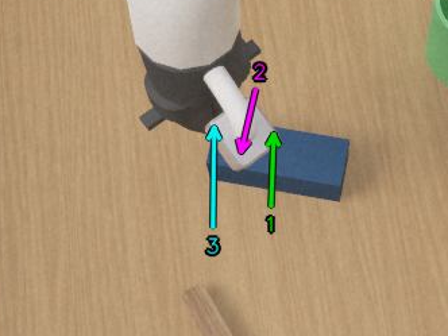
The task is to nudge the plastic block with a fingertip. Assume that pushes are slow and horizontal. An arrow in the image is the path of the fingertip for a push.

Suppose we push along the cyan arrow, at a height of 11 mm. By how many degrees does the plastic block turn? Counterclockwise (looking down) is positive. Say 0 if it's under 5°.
-41
